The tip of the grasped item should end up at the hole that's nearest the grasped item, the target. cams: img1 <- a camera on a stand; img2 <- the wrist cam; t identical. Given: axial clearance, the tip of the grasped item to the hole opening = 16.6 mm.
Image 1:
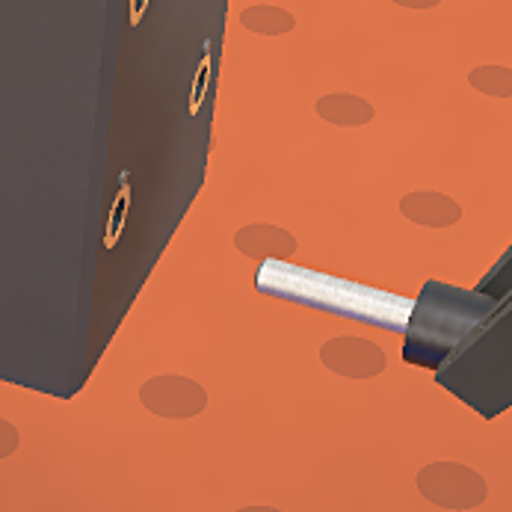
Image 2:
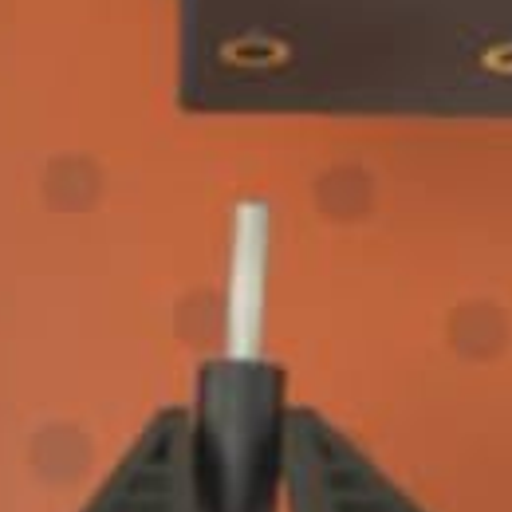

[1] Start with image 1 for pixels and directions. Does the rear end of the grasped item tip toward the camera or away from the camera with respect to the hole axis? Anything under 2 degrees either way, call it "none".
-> Toward

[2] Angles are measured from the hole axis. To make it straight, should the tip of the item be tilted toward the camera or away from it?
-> The tip should be tilted 5° toward the camera.

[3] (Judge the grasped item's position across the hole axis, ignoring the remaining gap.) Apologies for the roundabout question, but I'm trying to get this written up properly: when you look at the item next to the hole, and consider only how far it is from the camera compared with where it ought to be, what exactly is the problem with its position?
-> It's too far from the camera
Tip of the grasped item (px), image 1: (258, 273)
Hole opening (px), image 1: (117, 216)
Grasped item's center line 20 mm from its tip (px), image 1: (435, 325)
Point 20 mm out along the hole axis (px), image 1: (291, 265)
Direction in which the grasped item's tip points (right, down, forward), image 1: [-0.88, -0.29, 0.37]
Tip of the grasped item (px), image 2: (253, 204)
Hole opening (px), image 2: (254, 52)
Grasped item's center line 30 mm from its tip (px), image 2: (234, 483)
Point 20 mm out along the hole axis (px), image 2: (256, 229)
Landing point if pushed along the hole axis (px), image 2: (251, 59)
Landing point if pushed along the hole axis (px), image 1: (115, 233)

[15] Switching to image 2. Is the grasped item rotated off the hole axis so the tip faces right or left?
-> Right
